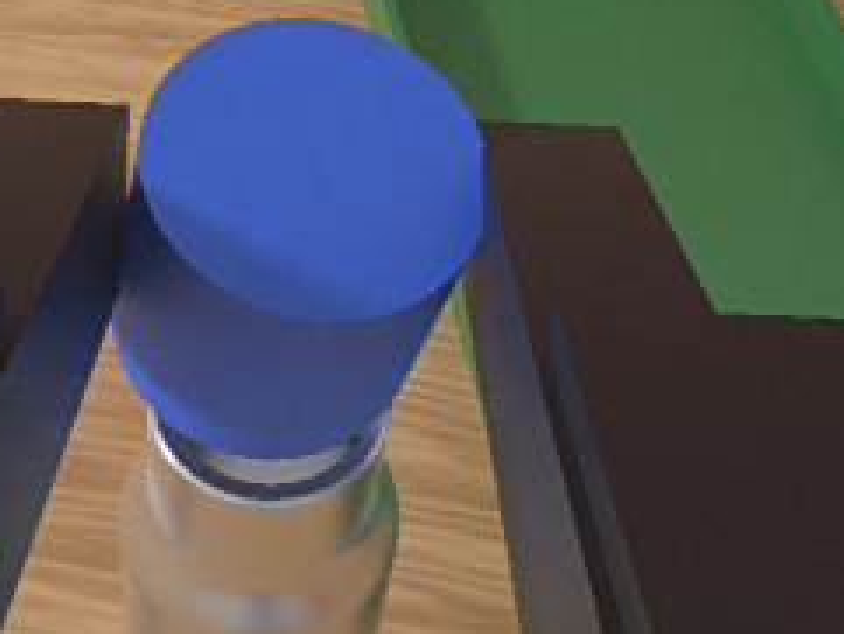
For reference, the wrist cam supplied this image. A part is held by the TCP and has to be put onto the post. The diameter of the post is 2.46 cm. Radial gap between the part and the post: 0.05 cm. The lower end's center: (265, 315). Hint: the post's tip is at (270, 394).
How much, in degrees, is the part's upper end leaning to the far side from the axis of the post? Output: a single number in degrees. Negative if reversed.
-7
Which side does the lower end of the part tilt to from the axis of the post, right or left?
Left
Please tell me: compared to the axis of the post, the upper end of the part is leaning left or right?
Right
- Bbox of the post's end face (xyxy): [152, 299, 386, 499]
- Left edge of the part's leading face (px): (111, 296)
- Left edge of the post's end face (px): (153, 386)
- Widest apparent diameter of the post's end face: 234 px
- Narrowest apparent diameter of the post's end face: 201 px
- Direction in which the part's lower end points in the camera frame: [-0.22, 0.57, 0.79]
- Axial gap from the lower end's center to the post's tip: 13.5 mm
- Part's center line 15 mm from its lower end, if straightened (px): (272, 216)
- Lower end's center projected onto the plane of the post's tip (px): (259, 393)
